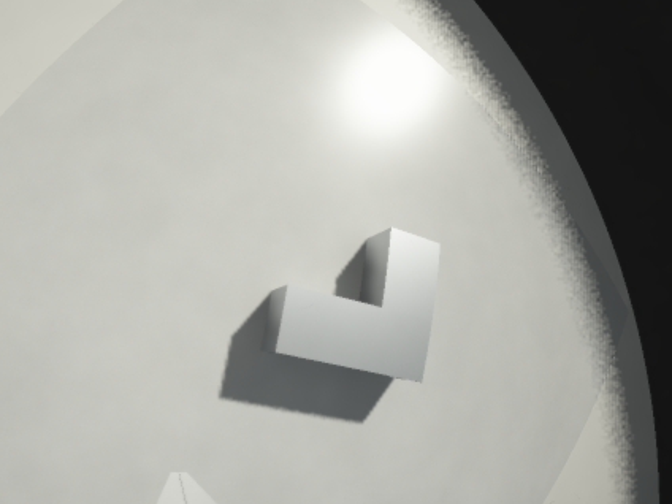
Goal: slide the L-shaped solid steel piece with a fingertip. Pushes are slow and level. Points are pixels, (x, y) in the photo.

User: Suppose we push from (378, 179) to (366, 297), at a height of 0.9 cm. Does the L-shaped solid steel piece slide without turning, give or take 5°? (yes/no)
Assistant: yes
